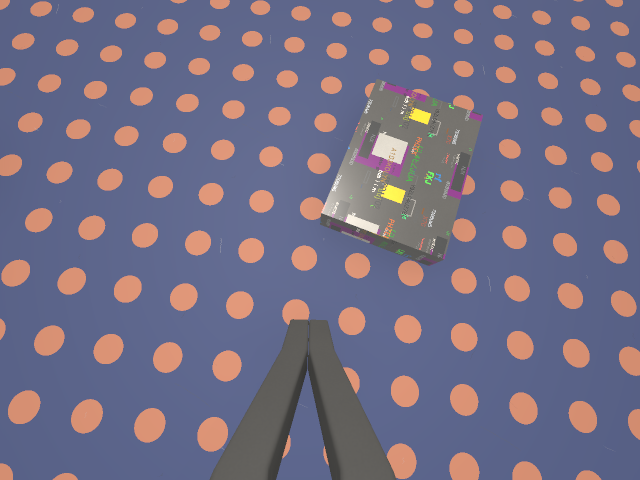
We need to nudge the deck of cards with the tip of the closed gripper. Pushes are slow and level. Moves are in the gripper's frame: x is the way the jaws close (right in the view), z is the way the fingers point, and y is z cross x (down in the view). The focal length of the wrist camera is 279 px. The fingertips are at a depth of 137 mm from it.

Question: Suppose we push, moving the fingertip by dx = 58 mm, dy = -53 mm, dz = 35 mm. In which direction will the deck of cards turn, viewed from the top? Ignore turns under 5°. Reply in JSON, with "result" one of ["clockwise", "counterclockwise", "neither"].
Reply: {"result": "counterclockwise"}

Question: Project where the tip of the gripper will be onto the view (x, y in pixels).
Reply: (416, 213)
